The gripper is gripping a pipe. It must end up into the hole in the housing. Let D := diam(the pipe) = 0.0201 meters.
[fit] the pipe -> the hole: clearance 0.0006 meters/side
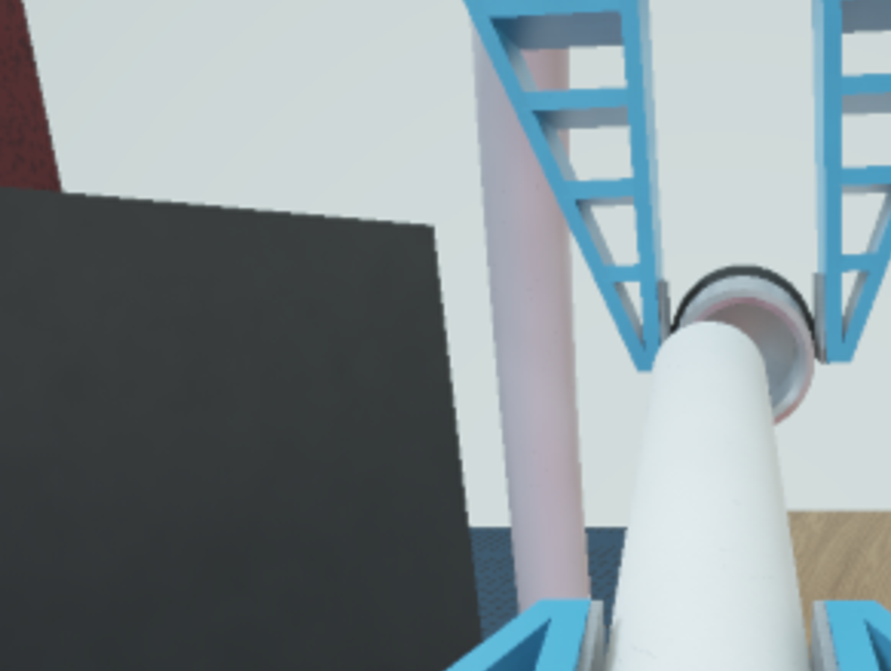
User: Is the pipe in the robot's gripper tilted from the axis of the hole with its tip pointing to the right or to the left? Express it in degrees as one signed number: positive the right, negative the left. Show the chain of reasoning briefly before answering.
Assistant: Tip at (709, 378)
50 mm back along its center line: (708, 491)
If it were straight, that would be at (698, 458)
The difference has a component of 10.1 px to the right
At about 7.45 px/mm, that's 10.1 / 7.45 = 1.4 mm
Its back end leans asin(1.4 / 50) = 2° that way, so its tip points to the left
Answer: -2

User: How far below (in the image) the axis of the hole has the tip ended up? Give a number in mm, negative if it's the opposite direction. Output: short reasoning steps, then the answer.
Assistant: Tip at (709, 378), hole at (742, 363)
Gap along the axis ≈ 12.2 mm
Pushed straight in, it lands at (710, 364)
Its miss has a component of 2.0 px toward the bottom of the picture
Scale that way ≈ 5.38 px/mm
Offset = 2.0 / 5.38 = 0.4 mm
Answer: +0.4

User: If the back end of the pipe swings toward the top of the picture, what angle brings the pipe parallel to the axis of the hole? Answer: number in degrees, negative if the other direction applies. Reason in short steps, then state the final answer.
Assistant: Tip at (709, 378)
50 mm back along its center line: (708, 491)
If it were straight, that would be at (698, 458)
The difference has a component of 33.7 px toward the bottom of the picture
At about 7.18 px/mm, that's 33.7 / 7.18 = 4.7 mm
Its back end leans asin(4.7 / 50) = 5° that way, so its tip points toward the top of the picture
Answer: +5

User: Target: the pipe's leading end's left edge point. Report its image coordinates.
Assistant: (652, 378)

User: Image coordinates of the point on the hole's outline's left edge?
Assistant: (686, 362)

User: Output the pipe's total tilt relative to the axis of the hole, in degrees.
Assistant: 6
